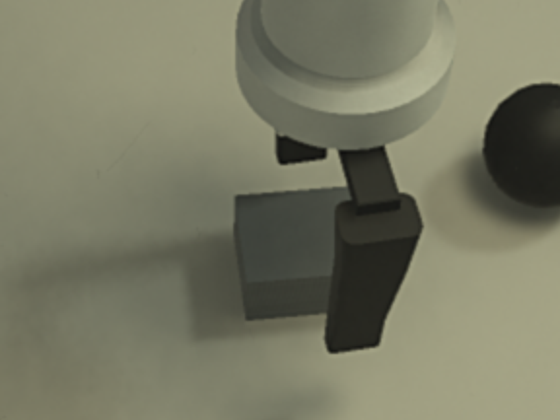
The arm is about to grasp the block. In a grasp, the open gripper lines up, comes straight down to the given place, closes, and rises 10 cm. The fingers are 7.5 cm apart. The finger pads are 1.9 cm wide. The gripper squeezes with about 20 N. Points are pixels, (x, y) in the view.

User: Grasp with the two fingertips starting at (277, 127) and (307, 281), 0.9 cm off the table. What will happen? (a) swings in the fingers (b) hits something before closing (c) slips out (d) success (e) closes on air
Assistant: b
